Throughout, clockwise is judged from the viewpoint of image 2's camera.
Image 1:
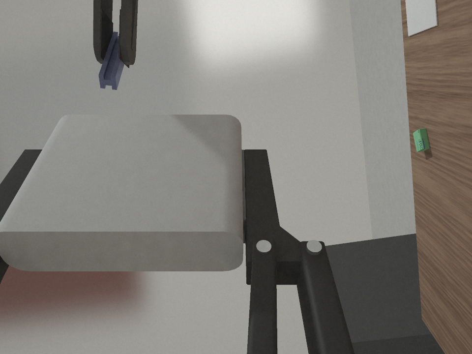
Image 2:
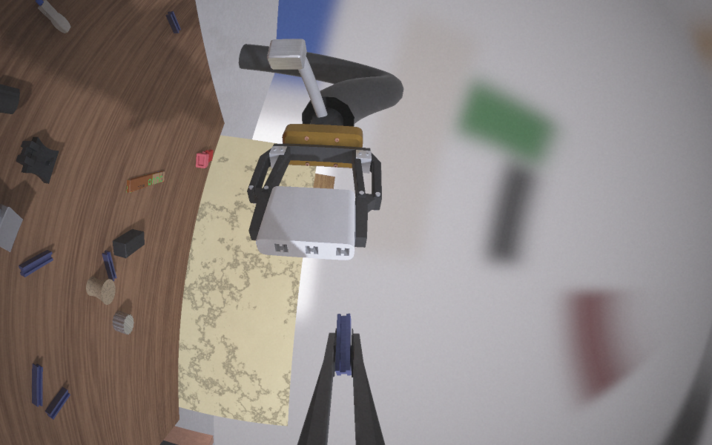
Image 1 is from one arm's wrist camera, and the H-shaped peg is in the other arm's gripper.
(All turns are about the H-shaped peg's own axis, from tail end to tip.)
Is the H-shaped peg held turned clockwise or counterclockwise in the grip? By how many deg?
counterclockwise, 7 degrees

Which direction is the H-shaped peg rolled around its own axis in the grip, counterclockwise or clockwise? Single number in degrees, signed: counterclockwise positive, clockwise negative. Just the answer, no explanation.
7
